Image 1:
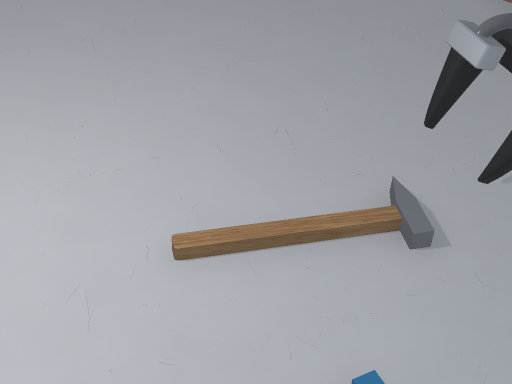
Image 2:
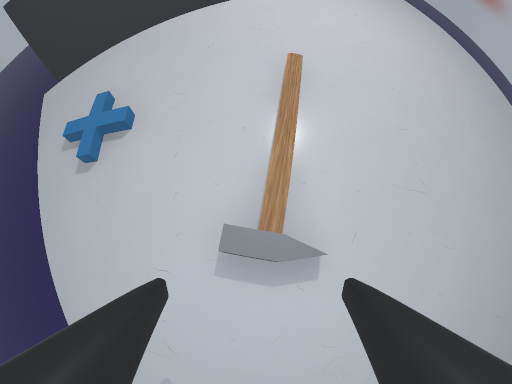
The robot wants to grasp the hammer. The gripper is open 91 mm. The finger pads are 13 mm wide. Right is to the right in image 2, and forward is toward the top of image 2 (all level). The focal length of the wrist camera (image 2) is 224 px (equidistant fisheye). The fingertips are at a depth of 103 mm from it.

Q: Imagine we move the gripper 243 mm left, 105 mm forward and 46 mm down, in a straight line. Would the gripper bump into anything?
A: No.
